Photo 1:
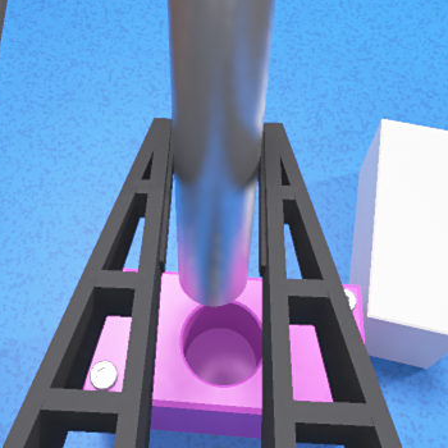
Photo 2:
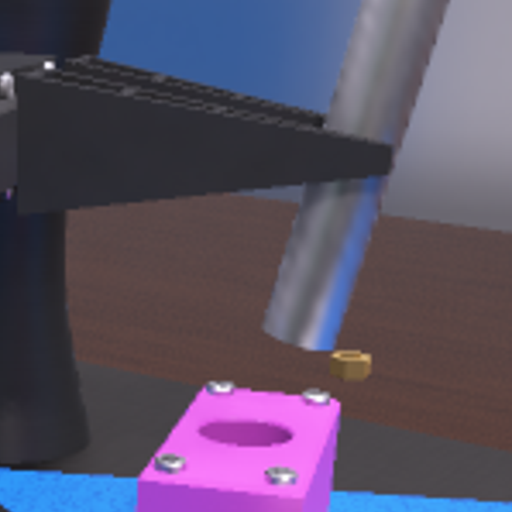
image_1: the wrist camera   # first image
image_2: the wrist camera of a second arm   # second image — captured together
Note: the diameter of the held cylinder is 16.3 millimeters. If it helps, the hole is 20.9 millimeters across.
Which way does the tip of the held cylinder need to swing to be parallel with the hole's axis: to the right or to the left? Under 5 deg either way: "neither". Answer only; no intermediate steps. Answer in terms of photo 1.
neither
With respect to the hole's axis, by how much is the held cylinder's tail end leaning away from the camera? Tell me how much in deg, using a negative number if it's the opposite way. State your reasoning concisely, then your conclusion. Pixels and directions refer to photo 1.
Tip at [213, 275]
50 mm back along its center line: [217, 117]
If it were straight, that would be at [217, 165]
The difference has a component of 51.4 px further from the camera
At about 4.87 px/mm, that's 51.4 / 4.87 = 10.6 mm
Its tail end leans asin(10.6 / 50) = 12° that way, so its tip points nearer to the camera
So: 12
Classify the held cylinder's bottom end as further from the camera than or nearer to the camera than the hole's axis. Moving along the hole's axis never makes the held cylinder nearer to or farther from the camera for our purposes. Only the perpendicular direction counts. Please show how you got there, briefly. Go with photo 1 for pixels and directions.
Photo 1: tip at [213, 275], hole at [222, 341]
Photo 2: tip at [298, 336], hole at [245, 431]
Let g be the gap along the axis, d the offset away from photo 1's camera, and s the offset to the right in photo 1
s ≈ -3.6 mm
In photo 1 it looks 14.2 mm out along the axis: 0.26 g + 0.97 d + 0.04 s = 14.2
In photo 2 it looks 20.7 mm out along the axis: 0.96 g - 0.04 d - 0.29 s = 20.7
Solving: g = 20.9 mm, d = 9.2 mm
So: further
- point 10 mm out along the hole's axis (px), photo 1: [224, 329]
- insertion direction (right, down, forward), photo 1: [0.00, 0.57, 0.82]
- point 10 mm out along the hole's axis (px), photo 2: [248, 386]
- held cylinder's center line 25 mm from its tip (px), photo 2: [335, 220]
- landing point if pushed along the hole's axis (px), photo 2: [288, 431]
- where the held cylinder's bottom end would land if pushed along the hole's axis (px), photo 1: [211, 303]
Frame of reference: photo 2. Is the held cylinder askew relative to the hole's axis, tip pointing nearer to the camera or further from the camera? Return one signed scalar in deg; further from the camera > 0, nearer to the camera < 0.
1
